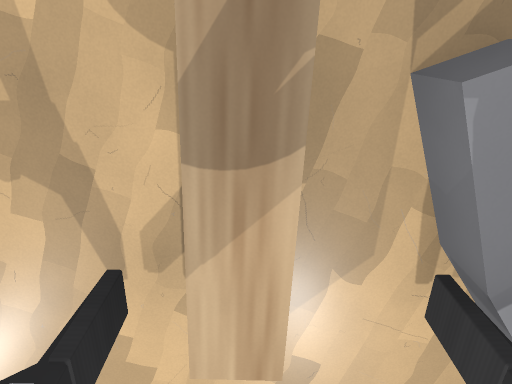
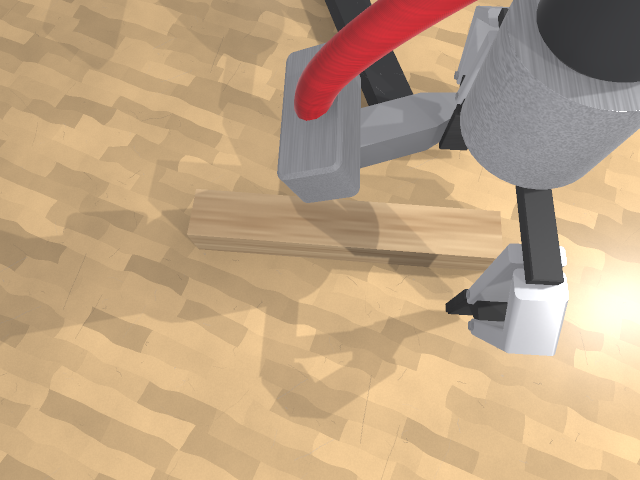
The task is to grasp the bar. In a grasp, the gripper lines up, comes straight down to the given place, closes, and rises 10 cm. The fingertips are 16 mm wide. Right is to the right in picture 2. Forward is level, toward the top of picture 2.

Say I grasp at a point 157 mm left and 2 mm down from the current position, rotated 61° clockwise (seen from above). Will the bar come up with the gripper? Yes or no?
No
